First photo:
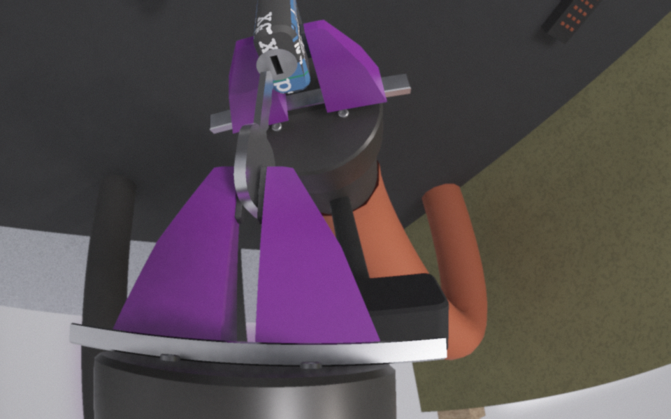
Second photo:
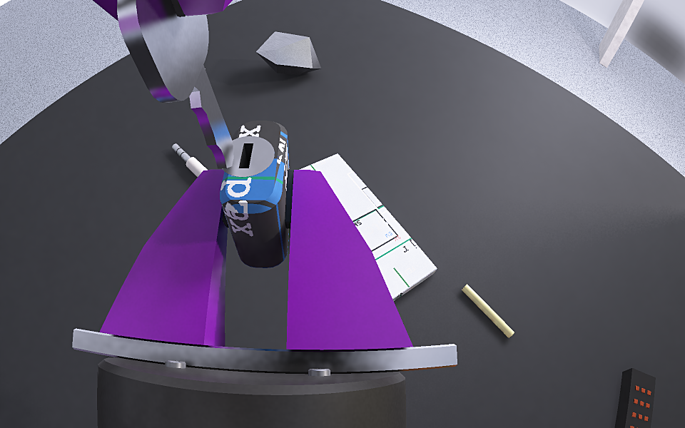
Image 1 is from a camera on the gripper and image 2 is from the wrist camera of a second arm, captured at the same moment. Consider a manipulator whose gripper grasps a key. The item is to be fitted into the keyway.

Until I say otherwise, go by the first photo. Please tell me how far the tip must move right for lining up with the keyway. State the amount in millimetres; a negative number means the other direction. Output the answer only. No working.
3.2

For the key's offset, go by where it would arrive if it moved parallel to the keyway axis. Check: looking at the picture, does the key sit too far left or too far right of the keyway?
Too far left

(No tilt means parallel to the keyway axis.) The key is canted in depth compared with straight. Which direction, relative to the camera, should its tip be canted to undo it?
Away from the camera

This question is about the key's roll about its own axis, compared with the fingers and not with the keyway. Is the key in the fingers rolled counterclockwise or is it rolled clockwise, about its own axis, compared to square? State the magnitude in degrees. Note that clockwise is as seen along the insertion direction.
Counterclockwise, 13°

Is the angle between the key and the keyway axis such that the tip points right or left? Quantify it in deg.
Right, 5°

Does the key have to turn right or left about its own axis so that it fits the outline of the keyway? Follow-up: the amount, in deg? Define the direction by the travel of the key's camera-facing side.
Left, 1°

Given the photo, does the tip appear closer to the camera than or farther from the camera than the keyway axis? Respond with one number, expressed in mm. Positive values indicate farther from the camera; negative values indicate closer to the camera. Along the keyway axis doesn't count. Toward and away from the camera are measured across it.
3.9

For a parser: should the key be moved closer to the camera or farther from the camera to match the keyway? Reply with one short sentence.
It should be moved closer to the camera.
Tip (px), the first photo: (267, 73)
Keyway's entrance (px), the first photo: (276, 65)
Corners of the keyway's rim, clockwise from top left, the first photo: (269, 56), (276, 54), (283, 73), (276, 74)
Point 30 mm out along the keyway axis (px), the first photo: (277, 125)
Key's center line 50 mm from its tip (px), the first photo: (255, 197)
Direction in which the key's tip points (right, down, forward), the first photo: [-0.02, -0.93, 0.37]
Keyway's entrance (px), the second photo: (246, 155)
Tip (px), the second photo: (228, 162)
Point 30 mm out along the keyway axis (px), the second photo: (230, 54)
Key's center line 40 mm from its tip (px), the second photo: (173, 27)
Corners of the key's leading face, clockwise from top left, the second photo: (225, 158), (233, 158), (232, 166), (223, 166)
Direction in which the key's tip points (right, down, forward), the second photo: [0.03, 0.51, 0.86]
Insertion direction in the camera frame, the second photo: [-0.07, 0.58, 0.81]
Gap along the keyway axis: 0.4 mm
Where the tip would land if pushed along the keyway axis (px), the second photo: (228, 163)
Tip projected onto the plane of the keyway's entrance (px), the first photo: (267, 73)

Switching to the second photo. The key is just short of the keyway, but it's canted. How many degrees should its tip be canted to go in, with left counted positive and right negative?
+7°
